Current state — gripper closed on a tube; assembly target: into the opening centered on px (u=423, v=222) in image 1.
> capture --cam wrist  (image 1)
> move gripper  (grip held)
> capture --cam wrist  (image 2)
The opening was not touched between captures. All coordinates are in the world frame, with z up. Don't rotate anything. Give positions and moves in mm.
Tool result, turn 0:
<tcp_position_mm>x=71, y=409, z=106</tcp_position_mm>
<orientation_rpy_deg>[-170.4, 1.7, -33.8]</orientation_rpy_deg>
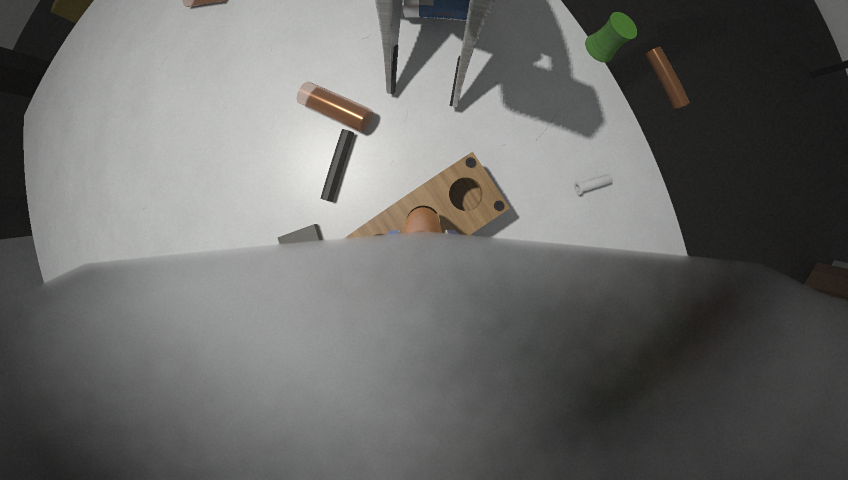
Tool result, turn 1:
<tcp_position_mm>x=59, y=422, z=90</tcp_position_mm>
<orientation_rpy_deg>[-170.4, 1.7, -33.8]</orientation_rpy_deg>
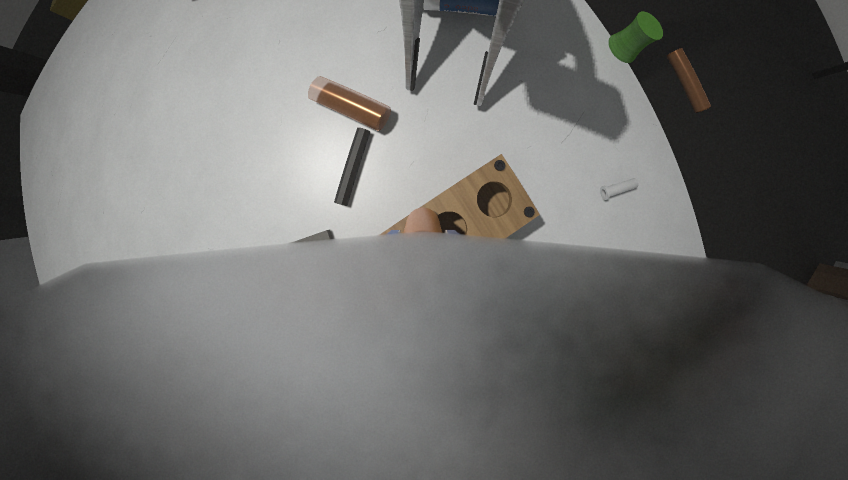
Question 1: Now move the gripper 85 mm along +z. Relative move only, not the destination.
x=0, y=0, z=85

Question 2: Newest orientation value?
[-170.4, 1.7, -33.8]
